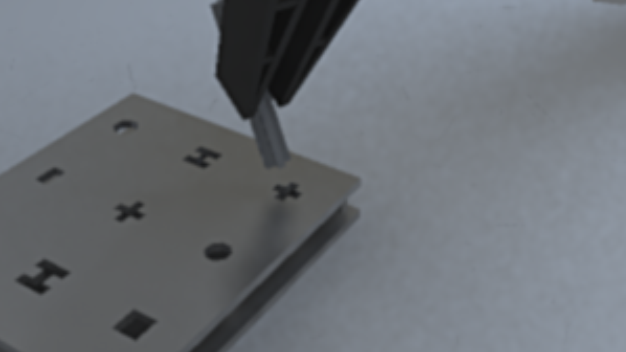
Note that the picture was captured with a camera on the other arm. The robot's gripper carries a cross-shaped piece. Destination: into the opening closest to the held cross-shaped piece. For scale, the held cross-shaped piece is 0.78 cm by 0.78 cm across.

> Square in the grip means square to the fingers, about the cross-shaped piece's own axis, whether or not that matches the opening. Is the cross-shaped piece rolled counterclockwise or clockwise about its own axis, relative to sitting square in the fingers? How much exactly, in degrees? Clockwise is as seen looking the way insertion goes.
Unclear from this view: probably between 40 degrees clockwise and 9 degrees clockwise. A closer look or another angle would help.
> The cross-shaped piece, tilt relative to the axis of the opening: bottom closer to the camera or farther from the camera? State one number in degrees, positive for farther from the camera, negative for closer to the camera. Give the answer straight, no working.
-11
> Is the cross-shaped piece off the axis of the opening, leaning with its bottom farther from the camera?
No
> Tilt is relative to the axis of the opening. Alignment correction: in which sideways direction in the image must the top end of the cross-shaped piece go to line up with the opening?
Right
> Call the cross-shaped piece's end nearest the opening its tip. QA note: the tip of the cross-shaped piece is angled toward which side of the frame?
Right
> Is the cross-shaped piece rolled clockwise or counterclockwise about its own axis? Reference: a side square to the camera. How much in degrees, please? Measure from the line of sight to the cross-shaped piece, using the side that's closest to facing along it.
Can't tell exactly from this view: probably between 8 degrees counterclockwise and 39 degrees counterclockwise. I'd look again from closer, or from another side.
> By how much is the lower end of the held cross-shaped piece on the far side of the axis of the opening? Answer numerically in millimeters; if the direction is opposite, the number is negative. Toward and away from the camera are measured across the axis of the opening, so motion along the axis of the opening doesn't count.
2
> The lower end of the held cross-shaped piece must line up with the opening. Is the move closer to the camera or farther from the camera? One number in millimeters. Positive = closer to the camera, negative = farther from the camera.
2
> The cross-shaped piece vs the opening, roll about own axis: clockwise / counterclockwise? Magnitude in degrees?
Unclear from this view: probably between 44 degrees clockwise and 13 degrees clockwise. A closer look or another angle would help.
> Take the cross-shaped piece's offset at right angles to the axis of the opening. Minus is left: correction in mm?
2 mm
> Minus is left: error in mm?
-2 mm
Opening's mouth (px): [286, 191]
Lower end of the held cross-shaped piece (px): [278, 163]
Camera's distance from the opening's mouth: 26.3 cm
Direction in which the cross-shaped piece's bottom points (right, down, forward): [0.25, 0.87, 0.42]
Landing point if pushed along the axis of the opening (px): [279, 187]
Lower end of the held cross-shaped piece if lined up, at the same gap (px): [286, 167]
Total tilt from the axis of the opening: 18 degrees
